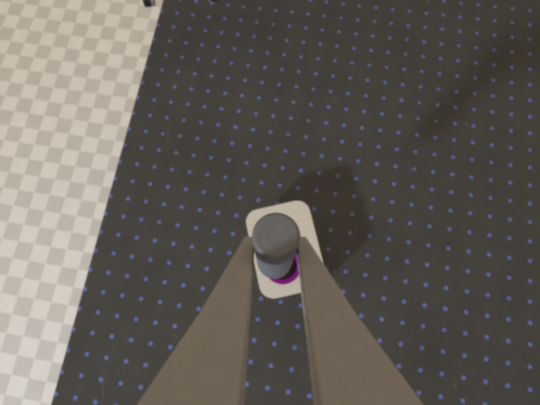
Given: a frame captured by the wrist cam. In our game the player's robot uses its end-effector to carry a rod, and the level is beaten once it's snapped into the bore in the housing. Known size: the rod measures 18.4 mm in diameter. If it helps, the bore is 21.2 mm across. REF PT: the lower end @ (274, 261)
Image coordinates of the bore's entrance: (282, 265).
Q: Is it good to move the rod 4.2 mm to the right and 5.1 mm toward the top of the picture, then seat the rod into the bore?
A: Not yet. Swing the rod's back end 2.0 degrees to the left and 2.9 degrees toward the bottom of the picture, pivoting on its lower end. Then make that move, and slide it straight in.

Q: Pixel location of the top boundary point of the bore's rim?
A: (282, 250)

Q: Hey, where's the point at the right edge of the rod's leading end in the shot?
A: (288, 261)

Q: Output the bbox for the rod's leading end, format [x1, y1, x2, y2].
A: [259, 247, 288, 276]

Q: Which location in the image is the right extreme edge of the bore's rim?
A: (296, 265)

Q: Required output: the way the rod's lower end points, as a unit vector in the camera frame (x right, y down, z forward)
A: [0.00, 0.30, 0.95]

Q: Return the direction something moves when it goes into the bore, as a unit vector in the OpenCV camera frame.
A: [0.04, 0.25, 0.97]

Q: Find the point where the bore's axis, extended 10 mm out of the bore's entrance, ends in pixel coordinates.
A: (282, 263)

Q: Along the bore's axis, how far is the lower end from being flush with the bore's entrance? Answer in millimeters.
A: Can't tell exactly from nearly end-on: about 68 to 97 mm. A side view would settle it.

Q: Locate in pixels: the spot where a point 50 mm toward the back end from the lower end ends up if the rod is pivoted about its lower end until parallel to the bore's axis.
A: (271, 249)

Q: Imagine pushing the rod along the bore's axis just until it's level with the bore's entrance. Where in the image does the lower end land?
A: (276, 272)
